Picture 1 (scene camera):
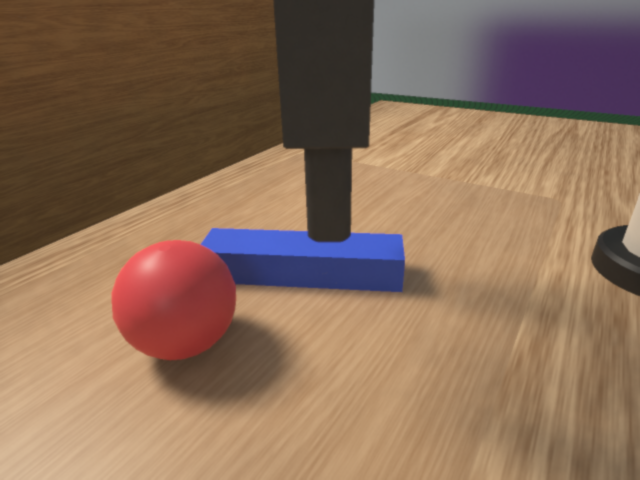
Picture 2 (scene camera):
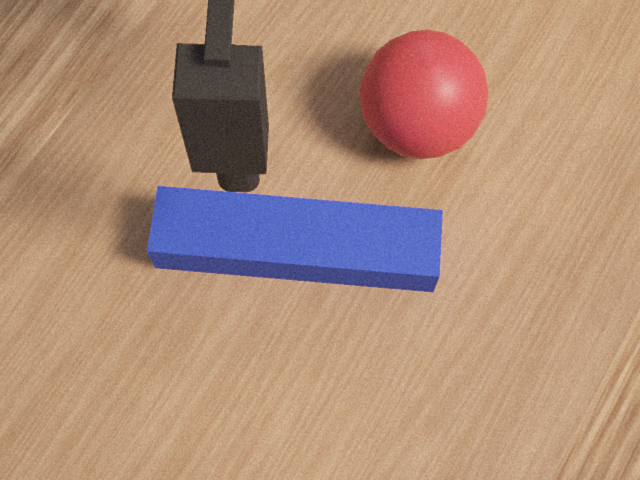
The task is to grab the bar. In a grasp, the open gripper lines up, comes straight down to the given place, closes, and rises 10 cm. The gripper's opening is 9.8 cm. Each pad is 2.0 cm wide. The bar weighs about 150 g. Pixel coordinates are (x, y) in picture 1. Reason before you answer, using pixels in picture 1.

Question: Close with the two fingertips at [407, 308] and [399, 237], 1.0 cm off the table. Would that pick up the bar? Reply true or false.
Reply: Way in: clear.
The fingers overlap it by 1.9 cm from their tips.
Width at the pads: 3.8 cm
Once gripped, the pads press on it head-on.
Weight: about 150 g
Center of mass: [302, 258], 7.6 cm horizontally from the middle of where it's gripped
The pads can hold that.
Answer: true
